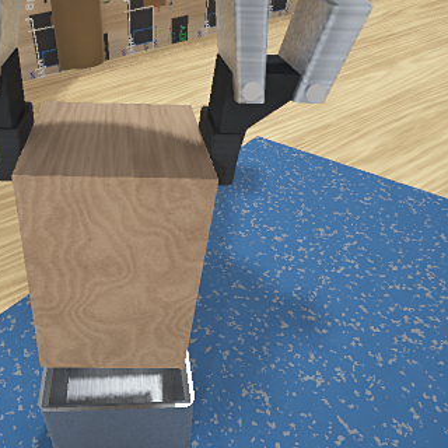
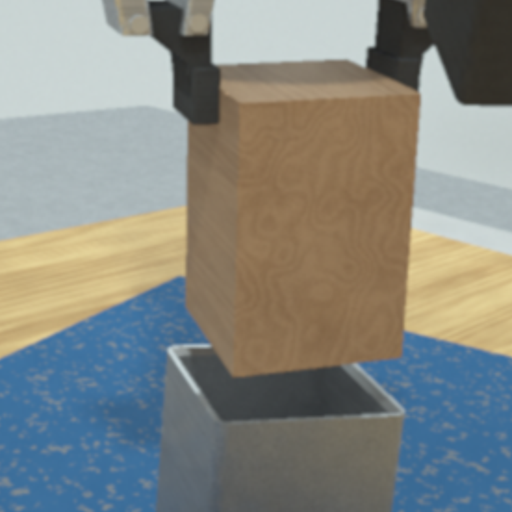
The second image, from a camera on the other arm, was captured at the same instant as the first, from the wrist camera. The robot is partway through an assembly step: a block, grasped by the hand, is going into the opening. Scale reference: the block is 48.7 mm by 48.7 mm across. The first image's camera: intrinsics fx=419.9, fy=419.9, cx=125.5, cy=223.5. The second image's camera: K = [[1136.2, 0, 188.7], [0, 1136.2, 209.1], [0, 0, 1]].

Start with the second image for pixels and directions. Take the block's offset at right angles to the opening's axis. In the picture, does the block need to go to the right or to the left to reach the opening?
It needs to go to the left.
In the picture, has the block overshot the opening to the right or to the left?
It has overshot to the right.
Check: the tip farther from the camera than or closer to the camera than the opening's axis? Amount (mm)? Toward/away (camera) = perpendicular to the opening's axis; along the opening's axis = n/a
Closer, 1.8 mm
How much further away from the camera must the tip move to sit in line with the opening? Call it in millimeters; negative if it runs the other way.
+1.8
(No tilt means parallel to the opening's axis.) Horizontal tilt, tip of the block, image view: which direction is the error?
Right
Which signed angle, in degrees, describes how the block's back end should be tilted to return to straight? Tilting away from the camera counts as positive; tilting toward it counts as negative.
+4°
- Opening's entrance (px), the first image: [116, 341]
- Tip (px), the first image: [113, 313]
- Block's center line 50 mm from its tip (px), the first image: [115, 205]
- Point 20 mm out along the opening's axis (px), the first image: [112, 310]
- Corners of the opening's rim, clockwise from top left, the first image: [62, 297], [171, 292], [185, 397], [47, 402]
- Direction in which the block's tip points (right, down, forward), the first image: [-0.03, 0.81, 0.59]
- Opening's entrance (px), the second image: [280, 378]
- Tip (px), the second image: [288, 331]
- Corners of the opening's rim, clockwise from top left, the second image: [177, 349], [327, 345], [393, 410], [225, 418]
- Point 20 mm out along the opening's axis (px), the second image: [287, 314]
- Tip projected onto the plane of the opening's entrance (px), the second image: [283, 381]
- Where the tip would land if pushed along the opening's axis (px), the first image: [116, 337]
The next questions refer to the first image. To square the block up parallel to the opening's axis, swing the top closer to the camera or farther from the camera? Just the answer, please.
Closer
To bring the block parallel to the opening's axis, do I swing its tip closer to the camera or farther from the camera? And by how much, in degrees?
Farther, 2°
